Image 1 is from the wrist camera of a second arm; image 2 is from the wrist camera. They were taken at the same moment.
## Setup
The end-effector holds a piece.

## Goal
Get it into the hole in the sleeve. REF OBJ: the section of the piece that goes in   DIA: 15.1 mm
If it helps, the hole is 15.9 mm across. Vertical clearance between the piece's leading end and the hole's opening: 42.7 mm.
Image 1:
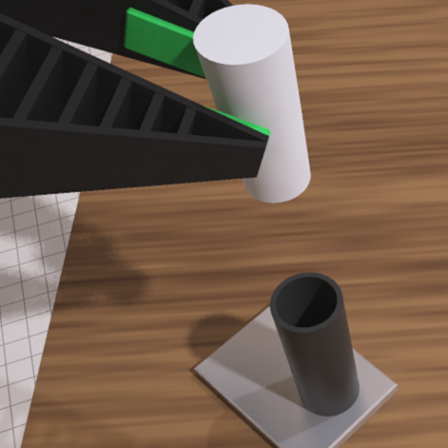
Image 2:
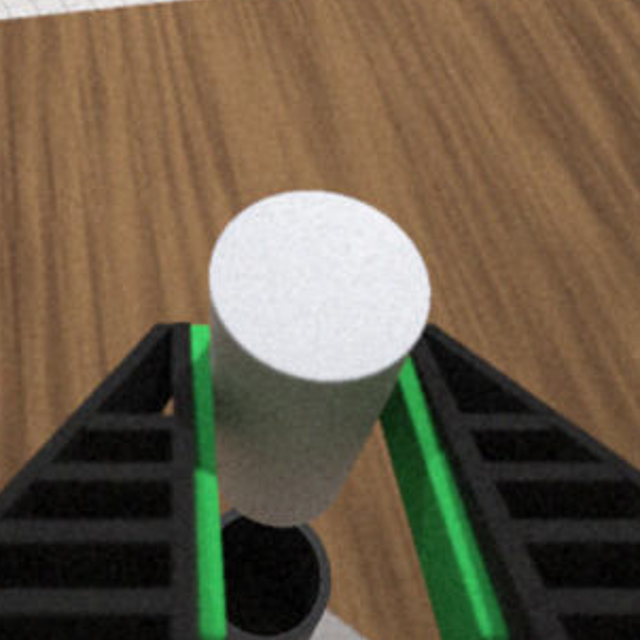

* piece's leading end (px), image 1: [277, 177]
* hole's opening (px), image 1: [306, 301]
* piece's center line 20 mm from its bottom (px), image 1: [257, 100]
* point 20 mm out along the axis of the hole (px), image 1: [293, 252]
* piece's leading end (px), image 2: [277, 455]
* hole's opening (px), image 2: [262, 572]
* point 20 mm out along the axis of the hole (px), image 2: [275, 526]
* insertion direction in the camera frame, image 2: [0.00, 0.64, 0.77]
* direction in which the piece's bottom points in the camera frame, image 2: [0.00, 0.65, 0.76]
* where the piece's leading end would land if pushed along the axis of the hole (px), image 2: [250, 571]
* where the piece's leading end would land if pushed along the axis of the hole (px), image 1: [307, 296]
